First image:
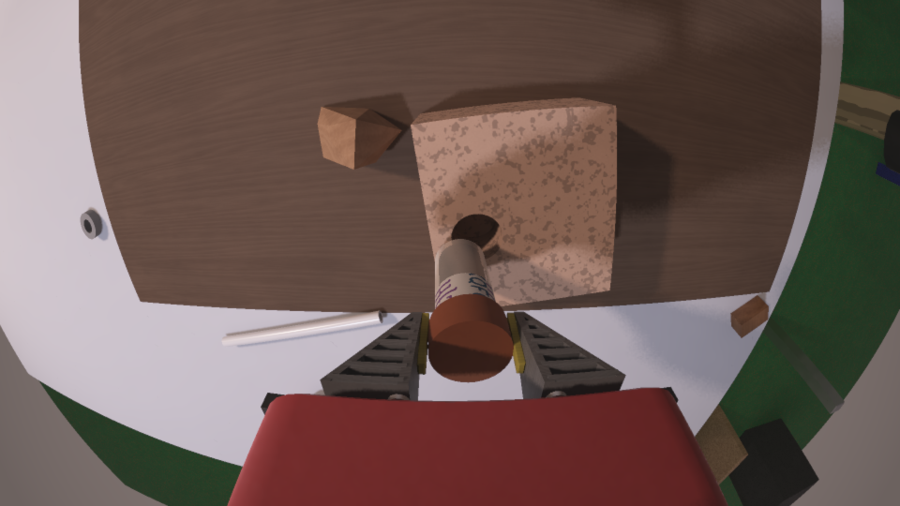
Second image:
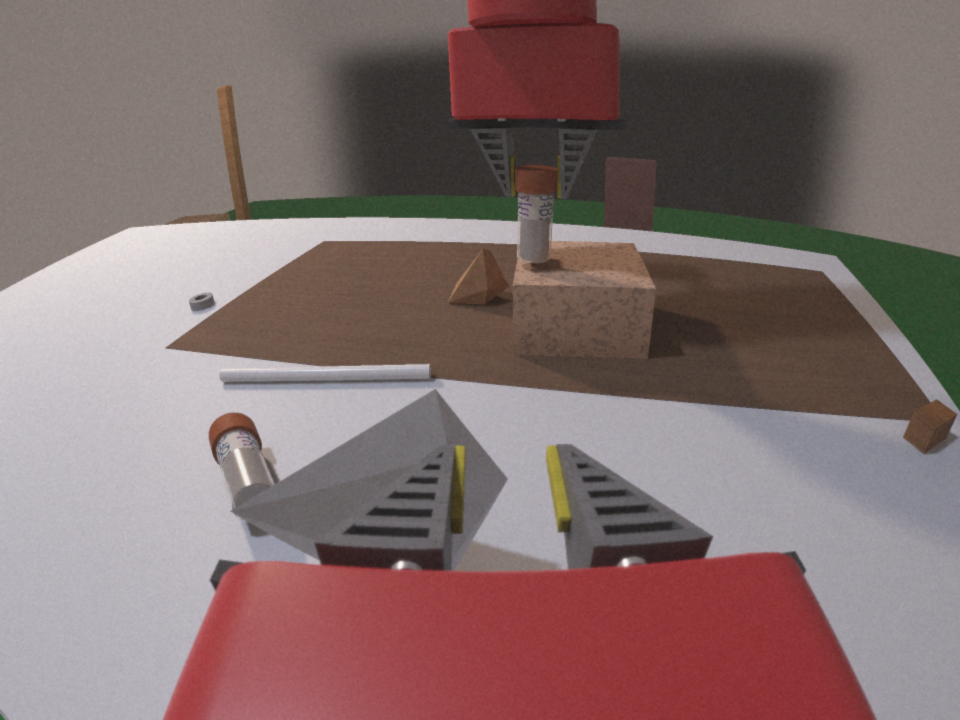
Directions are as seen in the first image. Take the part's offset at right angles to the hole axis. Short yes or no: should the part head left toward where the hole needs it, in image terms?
No

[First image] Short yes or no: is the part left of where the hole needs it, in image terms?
Yes

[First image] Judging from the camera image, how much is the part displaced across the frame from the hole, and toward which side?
8.5 mm toward the left

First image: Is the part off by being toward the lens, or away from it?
Away from the lens, 6.9 mm.

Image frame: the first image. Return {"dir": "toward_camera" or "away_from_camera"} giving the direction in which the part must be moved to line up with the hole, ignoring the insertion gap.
{"dir": "toward_camera"}

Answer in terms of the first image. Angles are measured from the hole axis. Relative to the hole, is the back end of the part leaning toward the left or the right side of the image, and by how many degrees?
Toward the right side, 2 degrees
